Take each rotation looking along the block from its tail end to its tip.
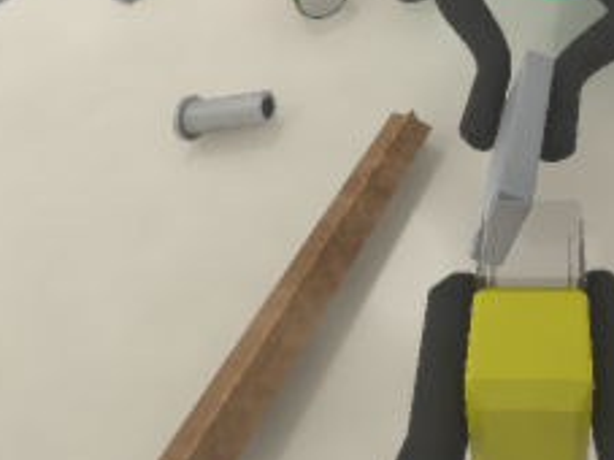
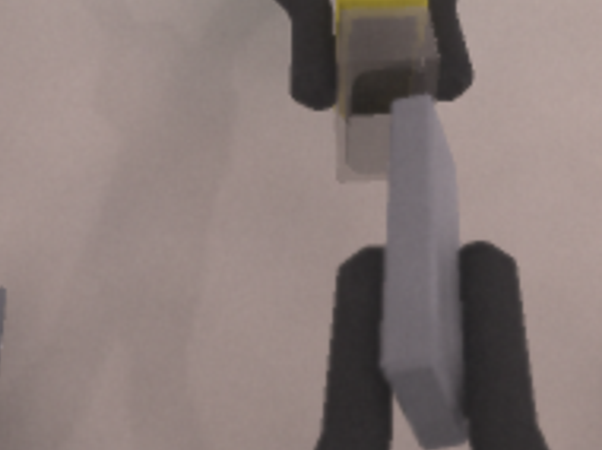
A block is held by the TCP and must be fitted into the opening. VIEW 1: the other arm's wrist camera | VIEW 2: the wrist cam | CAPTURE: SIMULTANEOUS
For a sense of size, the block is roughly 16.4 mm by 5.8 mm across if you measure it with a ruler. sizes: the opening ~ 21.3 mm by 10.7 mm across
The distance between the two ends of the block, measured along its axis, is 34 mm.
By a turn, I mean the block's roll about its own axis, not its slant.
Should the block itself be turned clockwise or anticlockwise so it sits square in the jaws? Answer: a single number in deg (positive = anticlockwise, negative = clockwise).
-13
